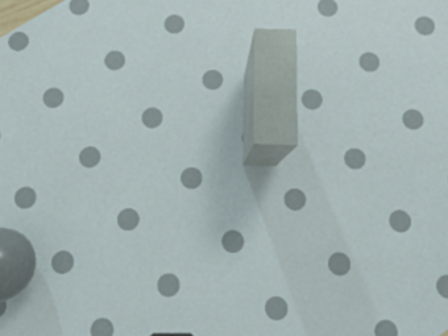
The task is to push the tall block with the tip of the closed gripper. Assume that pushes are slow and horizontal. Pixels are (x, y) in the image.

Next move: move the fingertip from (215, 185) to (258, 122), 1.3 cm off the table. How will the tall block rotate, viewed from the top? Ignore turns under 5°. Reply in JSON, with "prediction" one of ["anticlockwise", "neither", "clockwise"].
{"prediction": "anticlockwise"}
